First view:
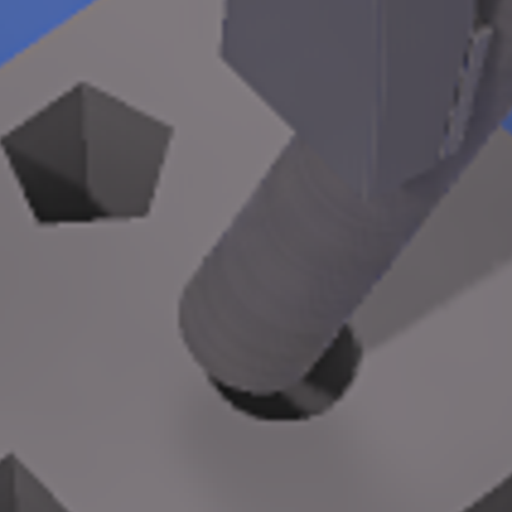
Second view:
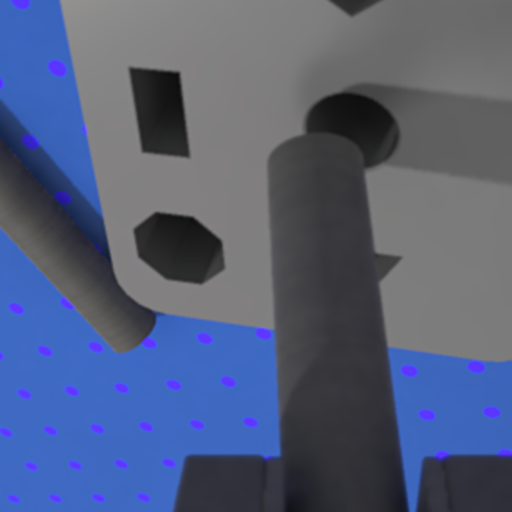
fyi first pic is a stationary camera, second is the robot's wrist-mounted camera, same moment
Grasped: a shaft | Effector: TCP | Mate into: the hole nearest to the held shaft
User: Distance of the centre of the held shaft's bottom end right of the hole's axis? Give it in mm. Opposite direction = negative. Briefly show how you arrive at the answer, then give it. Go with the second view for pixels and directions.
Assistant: Tip at (314, 164), hole at (351, 133)
Gap along the axis ≈ 10.1 mm
Pushed straight in, it lands at (326, 129)
Its miss has a component of 25.2 px left
Scale that way ≈ 5.69 px/mm
Offset = 25.2 / 5.69 = 4.4 mm
Answer: -4.4

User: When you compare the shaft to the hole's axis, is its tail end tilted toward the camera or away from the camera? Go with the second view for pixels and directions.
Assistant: Away

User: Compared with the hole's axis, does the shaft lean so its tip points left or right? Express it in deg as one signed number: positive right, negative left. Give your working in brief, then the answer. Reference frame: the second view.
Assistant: Tip at (314, 164)
50 mm back along its center line: (341, 458)
If it were straight, that would be at (236, 405)
The difference has a component of 118.6 px right
At about 7.71 px/mm, that's 118.6 / 7.71 = 15.4 mm
Its tail end leans asin(15.4 / 50) = 18° that way, so its tip points left
Answer: -18
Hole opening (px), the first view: (282, 353)
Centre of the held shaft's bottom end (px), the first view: (248, 326)
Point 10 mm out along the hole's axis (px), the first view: (282, 306)
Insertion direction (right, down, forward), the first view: [0.02, 0.50, 0.87]
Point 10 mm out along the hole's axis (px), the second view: (341, 168)
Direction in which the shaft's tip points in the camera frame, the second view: [-0.06, -0.76, 0.64]
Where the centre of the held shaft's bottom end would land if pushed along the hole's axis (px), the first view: (248, 373)
